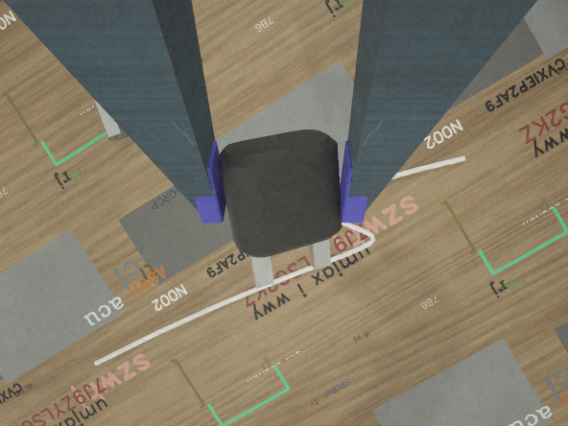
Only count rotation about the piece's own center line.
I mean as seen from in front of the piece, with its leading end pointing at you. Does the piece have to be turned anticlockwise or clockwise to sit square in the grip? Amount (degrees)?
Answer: anticlockwise, 21°

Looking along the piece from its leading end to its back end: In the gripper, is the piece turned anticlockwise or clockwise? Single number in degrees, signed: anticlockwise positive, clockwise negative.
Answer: -21

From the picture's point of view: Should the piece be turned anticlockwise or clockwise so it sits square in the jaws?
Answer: clockwise

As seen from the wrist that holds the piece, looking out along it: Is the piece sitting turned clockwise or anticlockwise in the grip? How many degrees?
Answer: anticlockwise, 21°
